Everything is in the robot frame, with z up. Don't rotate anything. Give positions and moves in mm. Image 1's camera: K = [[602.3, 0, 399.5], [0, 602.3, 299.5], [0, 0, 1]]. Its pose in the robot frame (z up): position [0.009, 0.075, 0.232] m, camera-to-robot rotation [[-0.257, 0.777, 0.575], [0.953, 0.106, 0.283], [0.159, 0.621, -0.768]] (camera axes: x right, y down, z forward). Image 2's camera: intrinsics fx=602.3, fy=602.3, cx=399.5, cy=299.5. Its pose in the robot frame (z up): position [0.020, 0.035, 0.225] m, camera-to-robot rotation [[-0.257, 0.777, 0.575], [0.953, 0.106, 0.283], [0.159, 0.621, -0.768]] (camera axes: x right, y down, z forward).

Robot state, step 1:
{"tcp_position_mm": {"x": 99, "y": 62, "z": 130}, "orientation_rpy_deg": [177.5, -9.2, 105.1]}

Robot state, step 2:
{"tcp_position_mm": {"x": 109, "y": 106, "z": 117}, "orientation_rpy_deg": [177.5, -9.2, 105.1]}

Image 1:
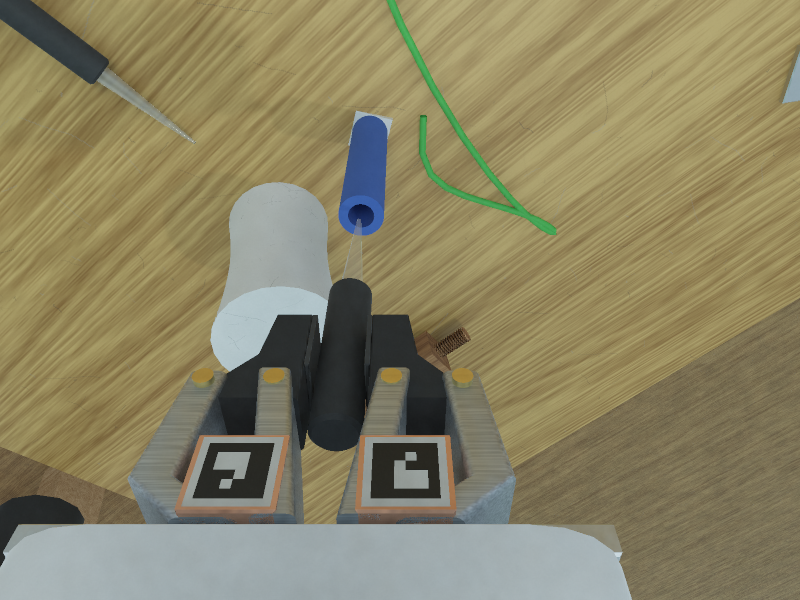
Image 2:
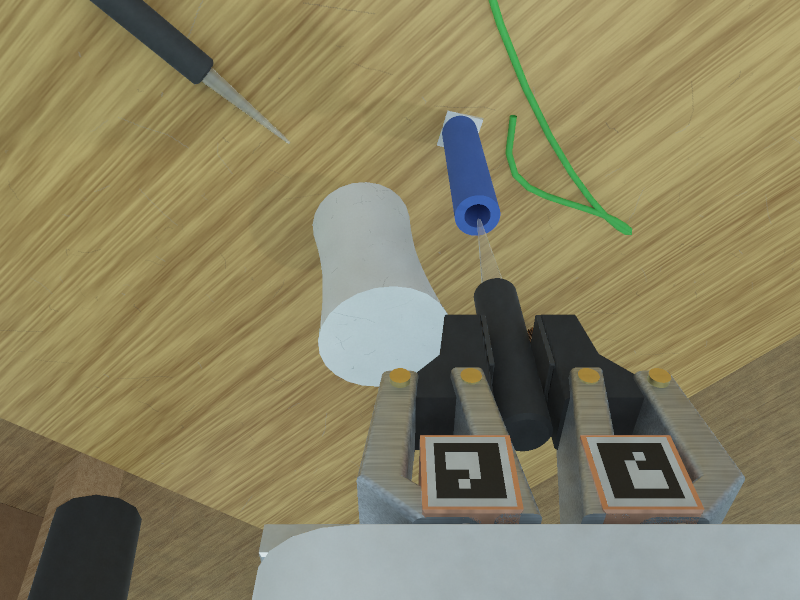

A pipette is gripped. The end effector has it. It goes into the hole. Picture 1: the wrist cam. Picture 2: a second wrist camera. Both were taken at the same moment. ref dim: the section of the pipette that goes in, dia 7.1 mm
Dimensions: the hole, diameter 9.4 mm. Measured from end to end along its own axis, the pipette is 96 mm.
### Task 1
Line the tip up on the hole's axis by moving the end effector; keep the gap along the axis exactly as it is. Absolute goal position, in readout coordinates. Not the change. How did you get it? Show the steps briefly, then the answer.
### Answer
Now at {"x": 109, "y": 106, "z": 117}
Move by {"x": 2, "y": 1, "z": 0}
x: 109 + 2 = 111
y: 106 + 1 = 107
z: 117 + 0 = 117
Final answer: {"x": 111, "y": 107, "z": 117}

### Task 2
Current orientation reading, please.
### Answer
[177.5, -9.2, 105.1]

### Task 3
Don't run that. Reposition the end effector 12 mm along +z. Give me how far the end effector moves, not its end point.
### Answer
{"x": 0, "y": 0, "z": 12}
